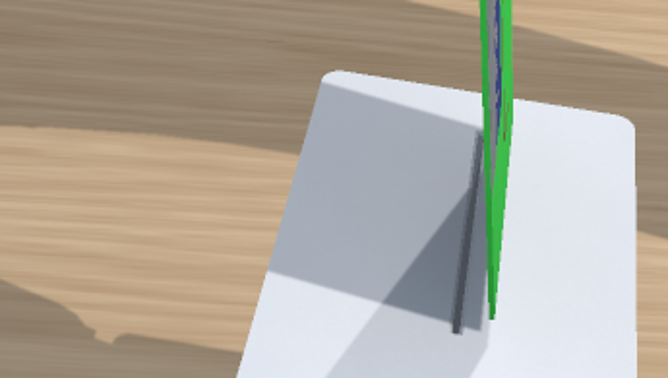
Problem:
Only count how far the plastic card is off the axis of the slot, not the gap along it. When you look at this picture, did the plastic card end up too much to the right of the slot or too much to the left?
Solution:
right
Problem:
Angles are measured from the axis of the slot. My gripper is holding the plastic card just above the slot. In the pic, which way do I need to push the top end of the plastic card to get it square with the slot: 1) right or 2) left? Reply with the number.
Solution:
1
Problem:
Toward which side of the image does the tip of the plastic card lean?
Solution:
Right
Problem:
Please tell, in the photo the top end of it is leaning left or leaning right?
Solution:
left
